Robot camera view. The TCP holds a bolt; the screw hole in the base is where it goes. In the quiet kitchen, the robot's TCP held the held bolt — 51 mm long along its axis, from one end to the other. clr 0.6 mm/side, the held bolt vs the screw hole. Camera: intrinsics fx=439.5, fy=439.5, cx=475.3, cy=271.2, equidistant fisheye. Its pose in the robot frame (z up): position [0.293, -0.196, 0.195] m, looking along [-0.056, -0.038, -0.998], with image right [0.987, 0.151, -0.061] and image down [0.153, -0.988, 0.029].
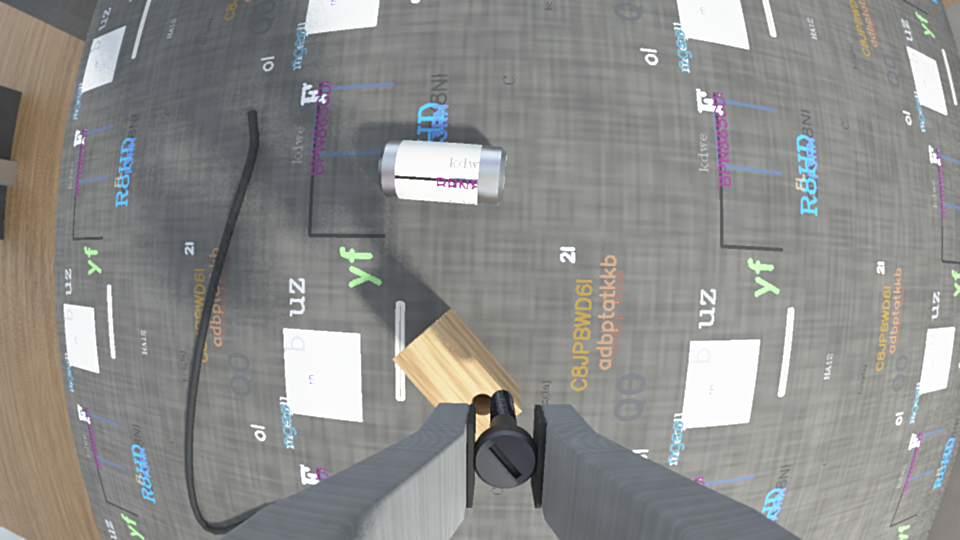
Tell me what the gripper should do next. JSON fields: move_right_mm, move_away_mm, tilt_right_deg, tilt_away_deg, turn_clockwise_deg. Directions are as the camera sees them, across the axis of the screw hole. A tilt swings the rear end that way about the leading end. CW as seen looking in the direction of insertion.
{"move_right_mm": -6.8, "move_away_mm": 8.2, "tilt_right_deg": -1, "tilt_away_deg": 2, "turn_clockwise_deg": 0}

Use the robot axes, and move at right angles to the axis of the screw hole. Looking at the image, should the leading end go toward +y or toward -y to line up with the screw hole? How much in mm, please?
8.7 mm -y

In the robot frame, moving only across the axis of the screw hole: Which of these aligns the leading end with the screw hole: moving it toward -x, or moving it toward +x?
-x

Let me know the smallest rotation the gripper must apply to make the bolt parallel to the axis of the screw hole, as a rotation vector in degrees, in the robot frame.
[2, -1, 0]

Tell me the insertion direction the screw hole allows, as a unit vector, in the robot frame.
[0.00, 0.00, -1.00]

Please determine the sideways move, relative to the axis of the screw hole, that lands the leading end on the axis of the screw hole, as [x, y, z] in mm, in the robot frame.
[-6.1, -8.7, 0.0]

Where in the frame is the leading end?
(502, 400)

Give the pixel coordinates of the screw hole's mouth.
(482, 404)

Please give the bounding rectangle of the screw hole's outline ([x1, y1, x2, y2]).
[470, 393, 494, 415]

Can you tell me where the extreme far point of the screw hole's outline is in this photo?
(481, 415)

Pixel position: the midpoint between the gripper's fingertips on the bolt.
(504, 444)

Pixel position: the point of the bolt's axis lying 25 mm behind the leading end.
(503, 424)

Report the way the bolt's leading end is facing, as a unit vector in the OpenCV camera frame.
[0.04, 0.00, 1.00]

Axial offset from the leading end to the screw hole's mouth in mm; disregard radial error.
17.3 mm

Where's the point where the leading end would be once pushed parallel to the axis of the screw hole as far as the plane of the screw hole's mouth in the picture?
(502, 385)

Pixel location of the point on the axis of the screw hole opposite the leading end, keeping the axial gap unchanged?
(480, 420)

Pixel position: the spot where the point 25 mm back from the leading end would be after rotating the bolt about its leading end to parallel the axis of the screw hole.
(501, 427)

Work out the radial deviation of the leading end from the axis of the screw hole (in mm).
10.6
